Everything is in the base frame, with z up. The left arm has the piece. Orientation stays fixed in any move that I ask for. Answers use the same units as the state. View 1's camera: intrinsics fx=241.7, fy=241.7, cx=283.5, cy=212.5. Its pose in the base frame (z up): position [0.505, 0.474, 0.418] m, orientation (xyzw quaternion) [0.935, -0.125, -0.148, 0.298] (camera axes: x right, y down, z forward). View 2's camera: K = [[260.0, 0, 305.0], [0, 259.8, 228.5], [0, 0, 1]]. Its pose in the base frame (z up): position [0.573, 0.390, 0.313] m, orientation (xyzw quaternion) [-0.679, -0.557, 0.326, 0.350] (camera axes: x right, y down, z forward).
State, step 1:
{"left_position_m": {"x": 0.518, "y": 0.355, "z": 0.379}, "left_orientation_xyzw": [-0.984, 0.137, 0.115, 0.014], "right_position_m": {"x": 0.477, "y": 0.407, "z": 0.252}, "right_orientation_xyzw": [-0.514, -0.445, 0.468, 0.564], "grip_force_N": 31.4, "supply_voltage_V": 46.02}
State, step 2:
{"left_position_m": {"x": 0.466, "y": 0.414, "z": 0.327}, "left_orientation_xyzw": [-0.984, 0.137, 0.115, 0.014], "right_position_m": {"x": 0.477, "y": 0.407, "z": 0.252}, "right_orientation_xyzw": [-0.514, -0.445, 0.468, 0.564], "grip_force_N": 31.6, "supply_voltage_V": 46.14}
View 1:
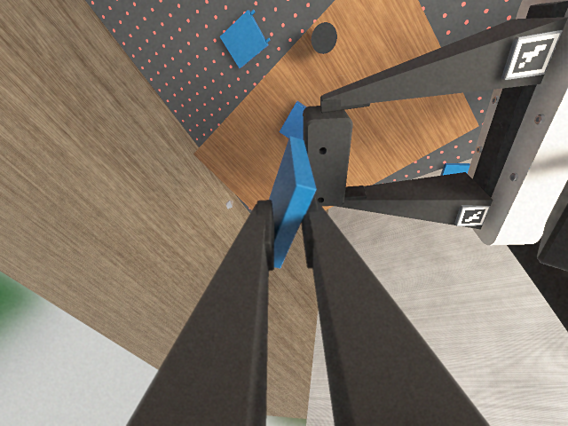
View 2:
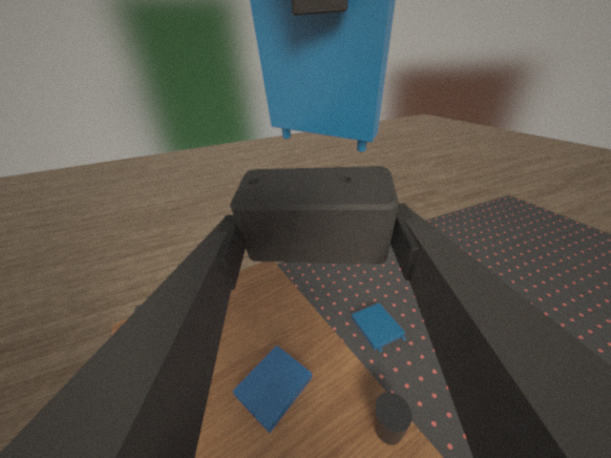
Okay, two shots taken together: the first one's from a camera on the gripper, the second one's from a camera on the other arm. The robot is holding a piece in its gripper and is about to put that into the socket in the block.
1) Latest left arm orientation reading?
[-0.984, 0.137, 0.115, 0.014]

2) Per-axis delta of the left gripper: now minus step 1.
{"x": -0.052, "y": 0.059, "z": -0.052}

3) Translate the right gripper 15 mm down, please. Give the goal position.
{"x": 0.477, "y": 0.407, "z": 0.237}
